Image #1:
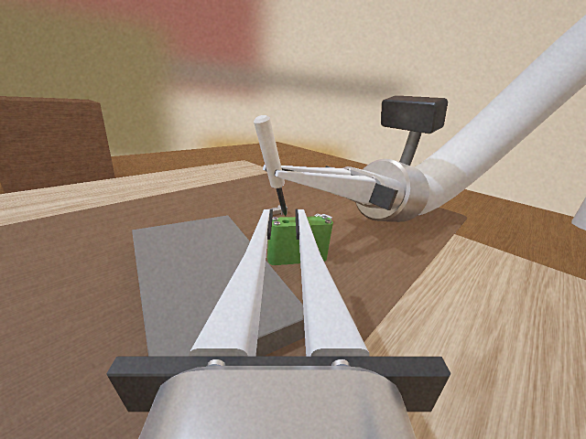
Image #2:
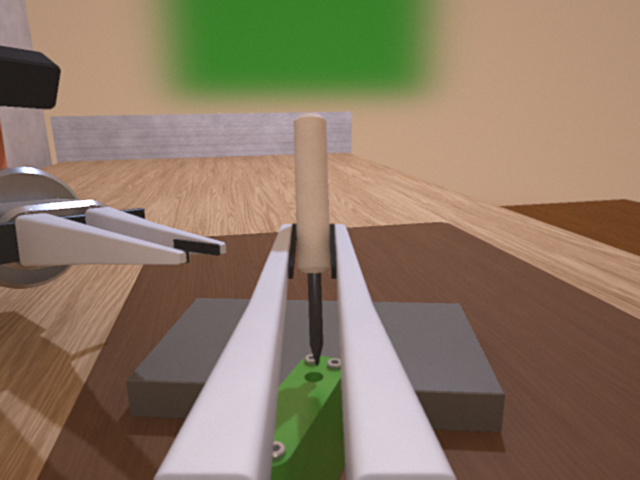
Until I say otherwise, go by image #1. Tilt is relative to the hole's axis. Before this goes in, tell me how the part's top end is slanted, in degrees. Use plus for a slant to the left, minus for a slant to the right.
+15°

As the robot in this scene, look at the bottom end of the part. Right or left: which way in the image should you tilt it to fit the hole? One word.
left

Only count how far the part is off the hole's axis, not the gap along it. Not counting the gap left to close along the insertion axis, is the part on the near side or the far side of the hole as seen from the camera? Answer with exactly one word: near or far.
far

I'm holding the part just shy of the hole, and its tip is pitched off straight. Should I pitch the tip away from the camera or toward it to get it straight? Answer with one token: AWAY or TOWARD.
TOWARD

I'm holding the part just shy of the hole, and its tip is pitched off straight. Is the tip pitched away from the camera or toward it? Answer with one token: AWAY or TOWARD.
AWAY
